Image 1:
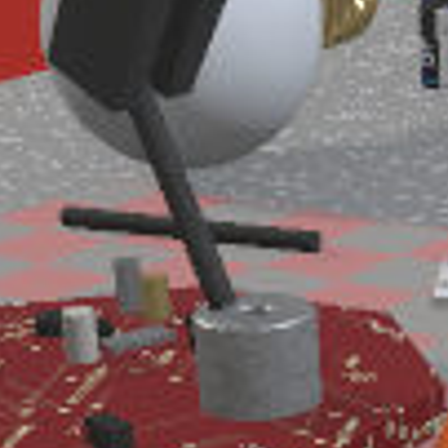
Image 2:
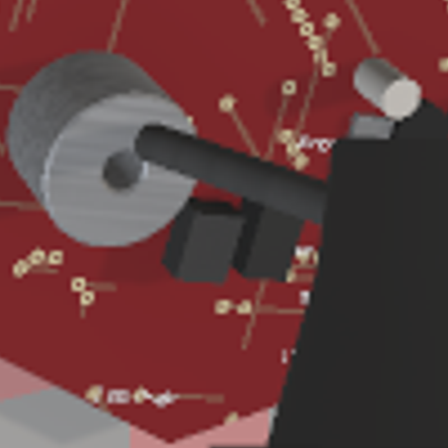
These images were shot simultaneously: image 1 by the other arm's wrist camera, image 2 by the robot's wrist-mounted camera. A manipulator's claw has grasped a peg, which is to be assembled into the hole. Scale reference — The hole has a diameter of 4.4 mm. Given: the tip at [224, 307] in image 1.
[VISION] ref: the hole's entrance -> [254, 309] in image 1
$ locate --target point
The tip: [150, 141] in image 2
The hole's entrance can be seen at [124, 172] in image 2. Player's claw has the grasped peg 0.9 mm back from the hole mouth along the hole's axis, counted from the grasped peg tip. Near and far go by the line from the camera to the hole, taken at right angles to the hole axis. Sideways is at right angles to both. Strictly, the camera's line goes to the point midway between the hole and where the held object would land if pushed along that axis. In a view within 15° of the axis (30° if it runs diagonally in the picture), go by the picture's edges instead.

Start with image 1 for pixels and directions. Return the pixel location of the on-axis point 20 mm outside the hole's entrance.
[243, 170]
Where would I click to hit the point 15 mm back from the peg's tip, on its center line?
[183, 206]
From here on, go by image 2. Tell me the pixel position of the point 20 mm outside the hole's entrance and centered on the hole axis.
[194, 254]
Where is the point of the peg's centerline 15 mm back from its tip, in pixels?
[247, 176]
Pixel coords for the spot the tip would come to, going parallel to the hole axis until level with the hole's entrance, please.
[147, 138]
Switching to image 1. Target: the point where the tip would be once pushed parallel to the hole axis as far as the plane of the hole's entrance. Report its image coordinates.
[224, 313]
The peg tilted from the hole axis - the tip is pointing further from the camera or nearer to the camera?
Nearer
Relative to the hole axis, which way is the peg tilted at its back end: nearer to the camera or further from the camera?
Further
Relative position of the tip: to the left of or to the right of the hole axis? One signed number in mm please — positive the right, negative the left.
-4
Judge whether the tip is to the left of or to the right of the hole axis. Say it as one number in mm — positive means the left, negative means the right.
4
